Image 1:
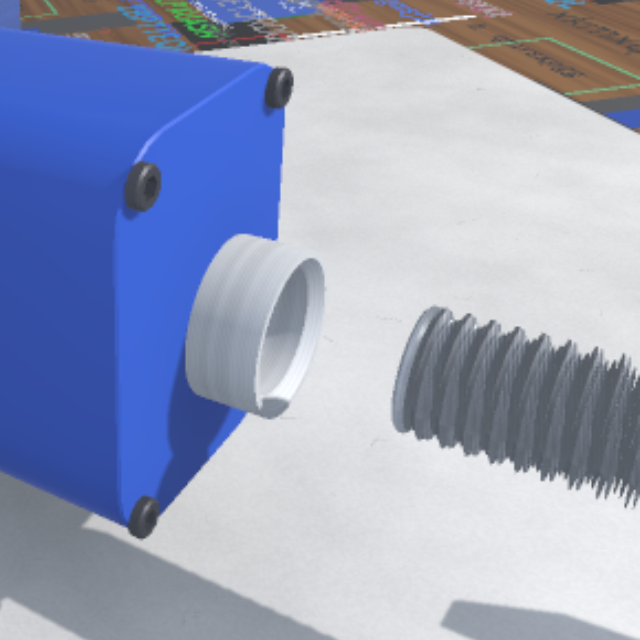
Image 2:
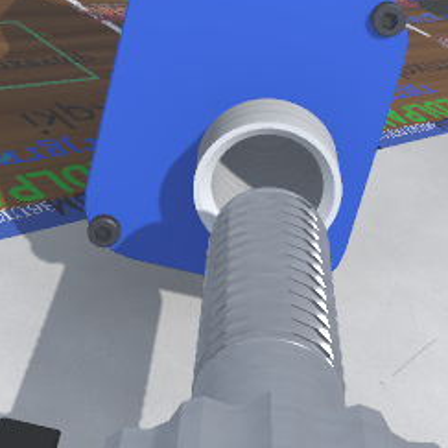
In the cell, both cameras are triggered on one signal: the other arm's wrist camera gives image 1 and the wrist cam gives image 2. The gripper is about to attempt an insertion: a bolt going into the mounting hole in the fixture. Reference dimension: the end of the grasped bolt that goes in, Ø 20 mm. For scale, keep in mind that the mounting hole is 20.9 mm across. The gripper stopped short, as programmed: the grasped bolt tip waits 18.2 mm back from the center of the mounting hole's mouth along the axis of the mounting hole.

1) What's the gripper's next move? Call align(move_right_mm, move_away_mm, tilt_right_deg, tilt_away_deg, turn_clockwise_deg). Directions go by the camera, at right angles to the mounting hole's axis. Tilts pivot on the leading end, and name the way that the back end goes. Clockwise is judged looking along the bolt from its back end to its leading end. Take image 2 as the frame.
align(-0.1, 0.4, 0, 0, 0)
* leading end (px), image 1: (414, 368)
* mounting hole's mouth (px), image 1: (293, 335)
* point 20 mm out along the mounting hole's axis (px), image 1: (426, 374)
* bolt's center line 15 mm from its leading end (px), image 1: (527, 401)
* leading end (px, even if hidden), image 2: (268, 238)
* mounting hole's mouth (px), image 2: (267, 191)
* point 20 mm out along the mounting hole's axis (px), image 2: (268, 245)
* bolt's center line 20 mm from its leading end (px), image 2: (268, 305)
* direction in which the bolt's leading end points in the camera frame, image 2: [0.01, -0.28, 0.96]
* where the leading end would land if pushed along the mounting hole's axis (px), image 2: (267, 188)
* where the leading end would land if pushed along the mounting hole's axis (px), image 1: (293, 333)
